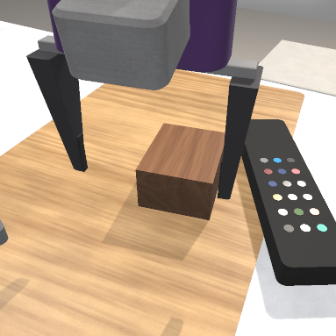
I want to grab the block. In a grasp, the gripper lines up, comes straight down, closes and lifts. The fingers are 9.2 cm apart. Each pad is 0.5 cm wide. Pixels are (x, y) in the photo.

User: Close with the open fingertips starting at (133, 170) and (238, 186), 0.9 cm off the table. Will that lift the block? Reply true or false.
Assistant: true
